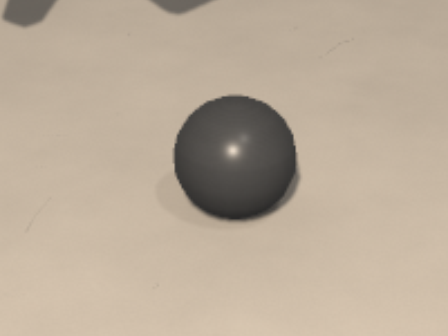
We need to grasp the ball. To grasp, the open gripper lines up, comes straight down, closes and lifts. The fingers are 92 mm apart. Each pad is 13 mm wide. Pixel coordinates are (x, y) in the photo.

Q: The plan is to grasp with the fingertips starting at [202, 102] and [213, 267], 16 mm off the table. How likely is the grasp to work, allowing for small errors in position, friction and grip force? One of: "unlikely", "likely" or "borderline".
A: likely
